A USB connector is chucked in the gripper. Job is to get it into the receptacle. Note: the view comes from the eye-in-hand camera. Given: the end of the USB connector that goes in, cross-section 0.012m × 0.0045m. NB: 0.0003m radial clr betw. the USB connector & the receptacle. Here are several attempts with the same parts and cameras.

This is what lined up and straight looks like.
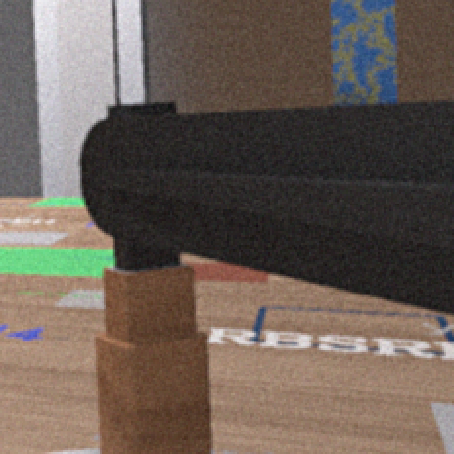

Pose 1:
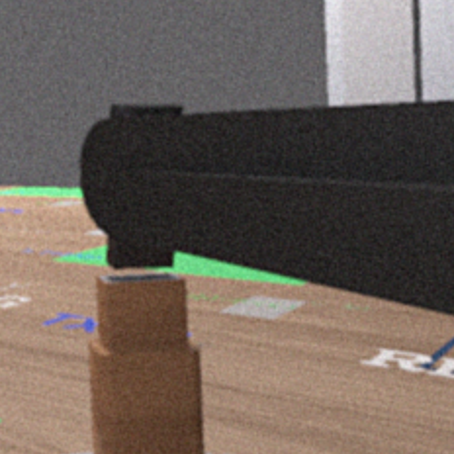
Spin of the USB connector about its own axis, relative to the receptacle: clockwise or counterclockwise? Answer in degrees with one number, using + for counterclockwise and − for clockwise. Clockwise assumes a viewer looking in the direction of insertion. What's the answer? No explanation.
7

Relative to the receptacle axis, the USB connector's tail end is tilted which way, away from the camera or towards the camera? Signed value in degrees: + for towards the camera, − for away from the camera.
4

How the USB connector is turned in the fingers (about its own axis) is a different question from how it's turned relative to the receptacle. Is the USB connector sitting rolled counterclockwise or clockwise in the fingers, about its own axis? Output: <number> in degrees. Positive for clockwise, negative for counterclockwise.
12

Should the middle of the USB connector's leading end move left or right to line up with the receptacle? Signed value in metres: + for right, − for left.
0.0000
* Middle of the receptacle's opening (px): [139, 277]

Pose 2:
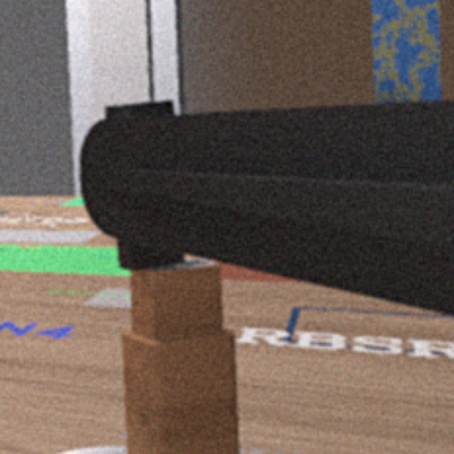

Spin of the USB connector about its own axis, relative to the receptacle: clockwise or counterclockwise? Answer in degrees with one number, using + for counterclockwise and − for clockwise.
2

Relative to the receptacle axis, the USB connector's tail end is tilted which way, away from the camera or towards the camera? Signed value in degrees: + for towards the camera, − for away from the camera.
1

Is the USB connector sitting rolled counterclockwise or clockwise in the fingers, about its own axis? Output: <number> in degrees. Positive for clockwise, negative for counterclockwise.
0

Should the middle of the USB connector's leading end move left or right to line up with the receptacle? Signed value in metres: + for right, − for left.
0.0042
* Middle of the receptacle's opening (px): [174, 265]

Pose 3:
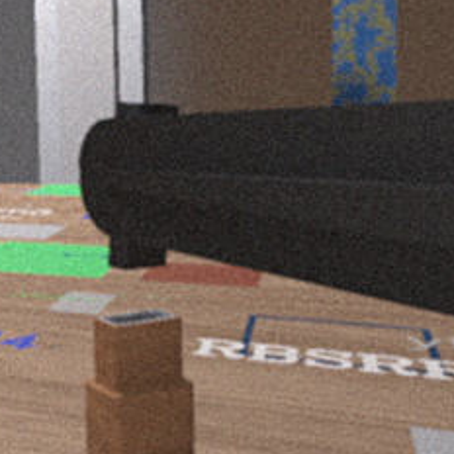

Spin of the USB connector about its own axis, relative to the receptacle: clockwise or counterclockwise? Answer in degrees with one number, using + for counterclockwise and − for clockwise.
17

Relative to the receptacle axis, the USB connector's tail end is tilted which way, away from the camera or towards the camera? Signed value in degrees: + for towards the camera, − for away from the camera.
-3

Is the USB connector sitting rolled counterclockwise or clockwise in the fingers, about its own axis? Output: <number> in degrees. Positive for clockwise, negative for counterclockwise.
-17

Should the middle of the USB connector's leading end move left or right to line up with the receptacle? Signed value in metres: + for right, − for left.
-0.0002
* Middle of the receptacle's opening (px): [137, 317]
